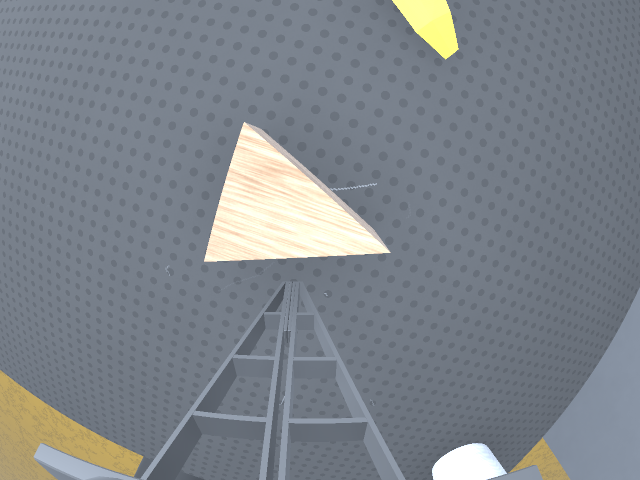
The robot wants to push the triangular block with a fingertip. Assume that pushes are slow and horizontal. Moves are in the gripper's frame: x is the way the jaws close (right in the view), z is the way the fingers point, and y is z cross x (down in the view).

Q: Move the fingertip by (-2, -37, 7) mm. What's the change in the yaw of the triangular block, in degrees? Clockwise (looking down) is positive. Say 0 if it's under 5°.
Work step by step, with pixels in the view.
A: The push goes from (292, 287) to (285, 205).
In the view, it goes mostly up.
The center of mass is at (283, 205). Projected to the push's height, it's at (285, 201).
The push's line passes through the center of mass.
Pushing up, through the center of mass, slides it with almost no turn.
Answer: 0
